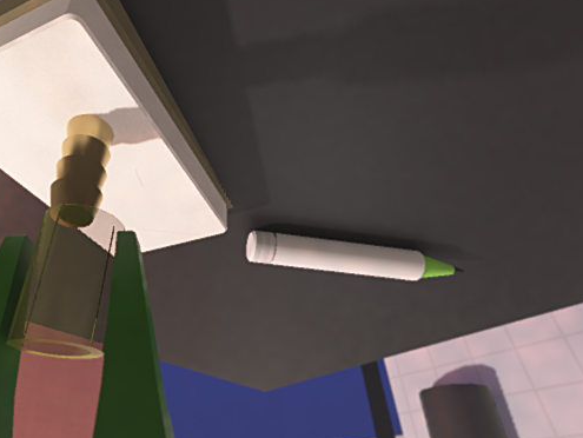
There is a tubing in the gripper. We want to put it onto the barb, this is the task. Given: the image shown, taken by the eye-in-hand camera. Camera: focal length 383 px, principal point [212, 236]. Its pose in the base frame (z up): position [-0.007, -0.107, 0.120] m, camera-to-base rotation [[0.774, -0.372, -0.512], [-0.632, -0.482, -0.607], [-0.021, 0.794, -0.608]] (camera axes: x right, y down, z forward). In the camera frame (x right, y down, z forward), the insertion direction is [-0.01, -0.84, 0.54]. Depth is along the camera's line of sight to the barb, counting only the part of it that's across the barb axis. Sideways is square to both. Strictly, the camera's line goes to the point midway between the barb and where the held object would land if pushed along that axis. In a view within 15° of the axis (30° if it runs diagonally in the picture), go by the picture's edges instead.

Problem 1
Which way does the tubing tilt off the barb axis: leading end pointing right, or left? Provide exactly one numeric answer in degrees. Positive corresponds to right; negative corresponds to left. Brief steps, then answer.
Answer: Leading end at [86, 224]
20 mm back along its center line: [65, 314]
If it were straight, that would be at [69, 311]
The difference has a component of 3.3 px left
At about 5.54 px/mm, that's 3.3 / 5.54 = 0.6 mm
Its back end leans asin(0.6 / 20) = 2° that way, so its leading end points right
Answer: 2
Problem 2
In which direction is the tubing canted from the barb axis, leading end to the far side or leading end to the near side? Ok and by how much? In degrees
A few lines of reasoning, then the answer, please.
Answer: If it were straight, the tubing would be seen about 57° from end-on
It's seen about 63° from end-on
Its back end leans 63 - 57 = 6° to the far side, so its leading end points to the near side
Answer: near side, 6°
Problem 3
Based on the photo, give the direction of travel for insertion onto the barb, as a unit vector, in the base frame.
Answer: [0.03, 0.09, -1.00]
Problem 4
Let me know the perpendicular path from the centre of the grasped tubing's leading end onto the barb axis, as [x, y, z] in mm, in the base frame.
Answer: [-2.7, 2.2, 0.1]
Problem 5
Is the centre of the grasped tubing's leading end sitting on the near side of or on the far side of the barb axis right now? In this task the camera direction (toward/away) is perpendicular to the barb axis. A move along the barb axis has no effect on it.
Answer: near side
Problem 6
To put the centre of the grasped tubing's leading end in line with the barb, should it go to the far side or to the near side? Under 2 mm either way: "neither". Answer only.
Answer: neither
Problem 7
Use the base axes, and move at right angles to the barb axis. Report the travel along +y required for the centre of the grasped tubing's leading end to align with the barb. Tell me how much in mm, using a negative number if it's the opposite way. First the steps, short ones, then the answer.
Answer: Move right ≈ -3.2 mm, along [0.47, -0.88, -0.07]
Move to the far side ≈ 1.3 mm, along [-0.88, -0.47, -0.06]
y: -3.2 × -0.88 + 1.3 × -0.47 = 2.2 mm
Answer: 2.2
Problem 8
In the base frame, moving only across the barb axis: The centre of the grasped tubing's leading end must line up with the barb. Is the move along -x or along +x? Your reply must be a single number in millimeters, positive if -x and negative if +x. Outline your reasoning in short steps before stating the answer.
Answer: Move right ≈ -3.2 mm, along [0.47, -0.88, -0.07]
Move to the far side ≈ 1.3 mm, along [-0.88, -0.47, -0.06]
x: -3.2 × 0.47 + 1.3 × -0.88 = -2.6 mm
Answer: 2.6
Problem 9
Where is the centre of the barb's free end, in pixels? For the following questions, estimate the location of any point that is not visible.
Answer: [71, 216]
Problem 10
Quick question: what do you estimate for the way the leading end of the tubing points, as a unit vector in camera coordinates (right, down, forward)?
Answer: [0.05, -0.88, 0.47]
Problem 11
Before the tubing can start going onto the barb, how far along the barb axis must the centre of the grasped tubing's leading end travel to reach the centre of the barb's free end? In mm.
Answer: 2.1 mm
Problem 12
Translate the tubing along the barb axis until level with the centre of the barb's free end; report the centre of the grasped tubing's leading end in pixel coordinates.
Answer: [87, 216]
